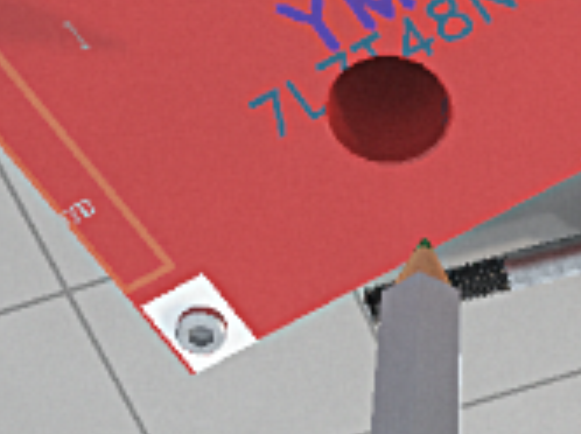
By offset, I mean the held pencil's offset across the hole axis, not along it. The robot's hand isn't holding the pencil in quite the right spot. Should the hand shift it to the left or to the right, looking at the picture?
It should shift it to the left.
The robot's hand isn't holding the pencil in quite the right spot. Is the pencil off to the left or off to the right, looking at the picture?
It's off to the right.
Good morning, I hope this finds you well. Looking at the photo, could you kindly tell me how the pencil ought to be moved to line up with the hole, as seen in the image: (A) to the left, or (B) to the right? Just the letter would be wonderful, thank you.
A
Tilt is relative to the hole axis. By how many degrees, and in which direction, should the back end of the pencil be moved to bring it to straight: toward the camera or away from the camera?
2.1°, away from the camera
